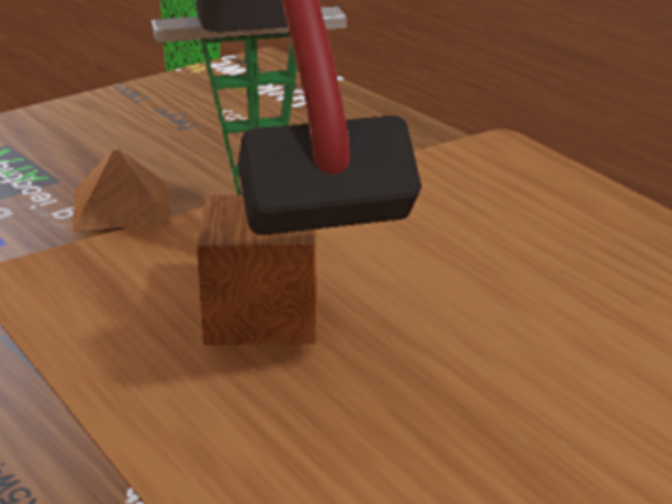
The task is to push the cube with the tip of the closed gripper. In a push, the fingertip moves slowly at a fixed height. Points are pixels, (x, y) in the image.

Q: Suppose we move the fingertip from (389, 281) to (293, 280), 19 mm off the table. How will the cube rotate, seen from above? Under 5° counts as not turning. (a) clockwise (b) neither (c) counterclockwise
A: b

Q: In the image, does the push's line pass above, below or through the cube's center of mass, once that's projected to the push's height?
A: Through it

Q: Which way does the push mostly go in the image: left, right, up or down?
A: left
